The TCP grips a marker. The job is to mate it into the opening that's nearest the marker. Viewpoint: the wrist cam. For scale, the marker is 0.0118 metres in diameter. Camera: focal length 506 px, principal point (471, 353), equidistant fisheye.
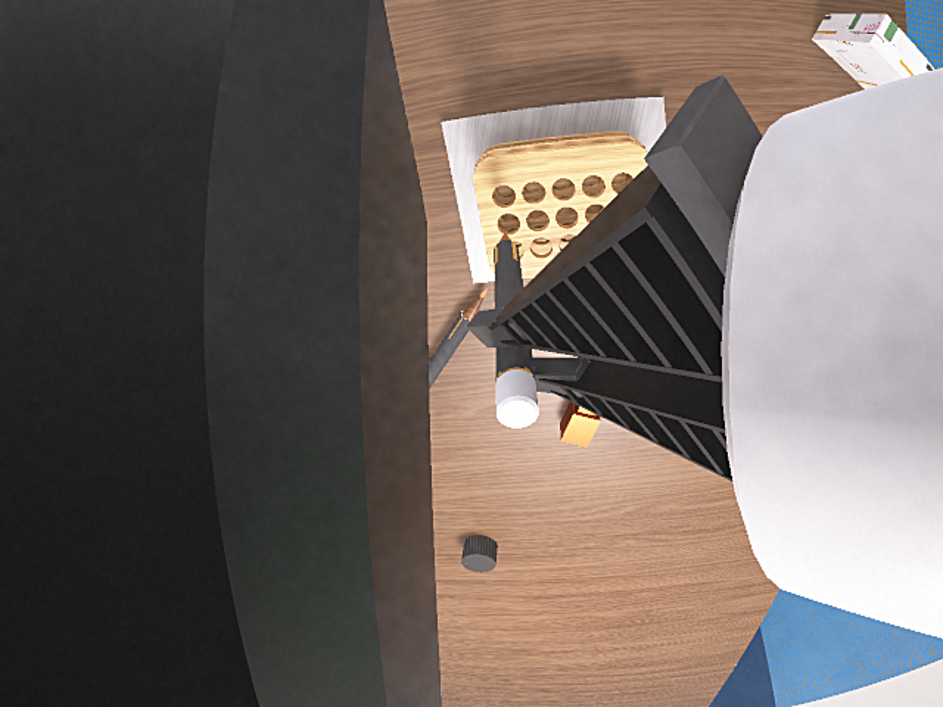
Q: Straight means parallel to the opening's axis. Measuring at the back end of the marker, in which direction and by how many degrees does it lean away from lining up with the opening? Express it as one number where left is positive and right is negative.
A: -5°
